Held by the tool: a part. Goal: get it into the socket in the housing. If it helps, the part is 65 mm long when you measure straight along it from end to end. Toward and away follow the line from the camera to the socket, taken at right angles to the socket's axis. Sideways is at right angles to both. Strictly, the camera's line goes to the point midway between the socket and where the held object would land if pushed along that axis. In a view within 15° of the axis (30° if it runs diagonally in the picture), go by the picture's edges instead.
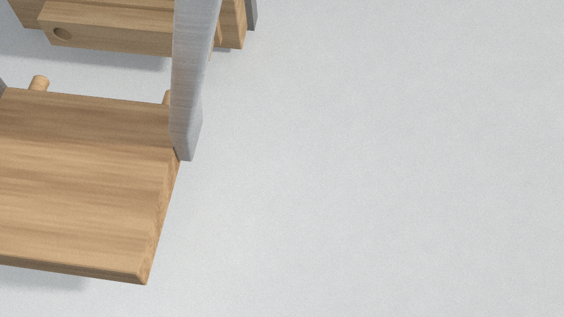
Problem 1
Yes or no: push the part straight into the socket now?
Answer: Yes. It's lined up and straight, so push it straight in.
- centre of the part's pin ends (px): (107, 85)
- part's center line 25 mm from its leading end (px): (83, 147)
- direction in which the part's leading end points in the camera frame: [0.15, -0.86, 0.49]

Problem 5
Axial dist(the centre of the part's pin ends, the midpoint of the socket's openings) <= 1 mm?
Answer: no
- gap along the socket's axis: 21 mm
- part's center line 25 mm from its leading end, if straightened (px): (83, 147)
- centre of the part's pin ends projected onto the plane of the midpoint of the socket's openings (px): (124, 40)
